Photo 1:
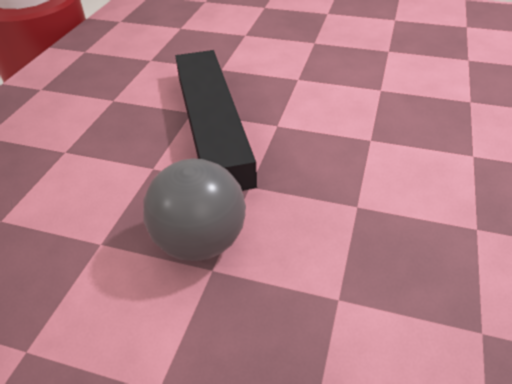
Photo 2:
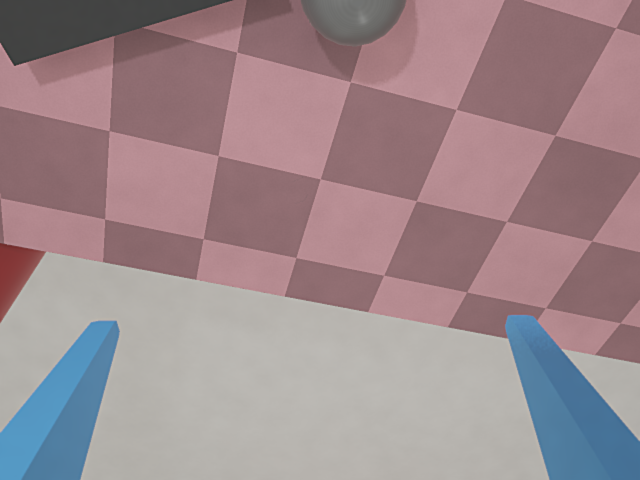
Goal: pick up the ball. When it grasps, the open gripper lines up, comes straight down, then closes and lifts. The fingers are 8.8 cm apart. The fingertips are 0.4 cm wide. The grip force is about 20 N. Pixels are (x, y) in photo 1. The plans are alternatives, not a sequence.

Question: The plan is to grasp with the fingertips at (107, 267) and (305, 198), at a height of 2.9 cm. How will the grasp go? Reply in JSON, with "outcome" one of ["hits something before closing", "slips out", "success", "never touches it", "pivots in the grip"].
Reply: {"outcome": "slips out"}

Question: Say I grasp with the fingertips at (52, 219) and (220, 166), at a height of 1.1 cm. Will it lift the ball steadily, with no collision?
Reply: No
